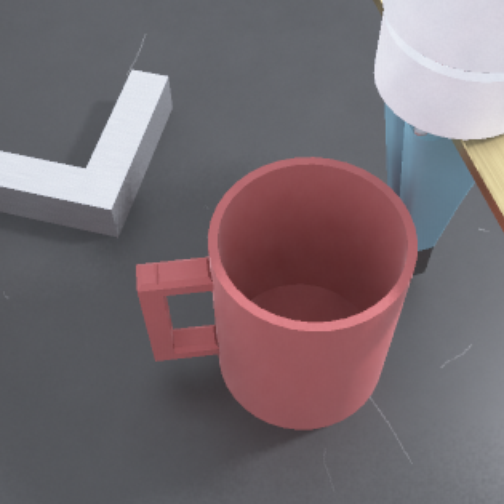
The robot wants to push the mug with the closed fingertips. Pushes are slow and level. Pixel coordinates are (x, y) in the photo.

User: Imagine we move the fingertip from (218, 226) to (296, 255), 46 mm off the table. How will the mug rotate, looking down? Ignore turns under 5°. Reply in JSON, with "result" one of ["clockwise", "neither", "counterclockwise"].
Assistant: {"result": "clockwise"}
